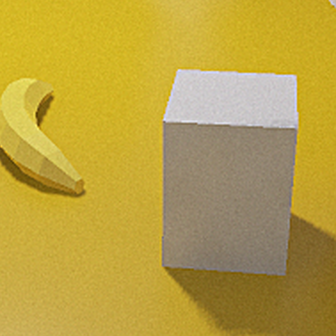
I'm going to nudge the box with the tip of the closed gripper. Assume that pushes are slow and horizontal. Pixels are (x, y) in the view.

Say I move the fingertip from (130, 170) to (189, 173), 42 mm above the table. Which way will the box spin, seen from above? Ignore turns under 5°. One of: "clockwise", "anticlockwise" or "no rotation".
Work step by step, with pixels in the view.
In the view, it goes mostly right.
The center of mass is at (230, 169). Projected to the push's height, it's at (230, 163).
The push's line passes below the center of mass.
Pushing right, below the center of mass, turns it counterclockwise.
Answer: anticlockwise
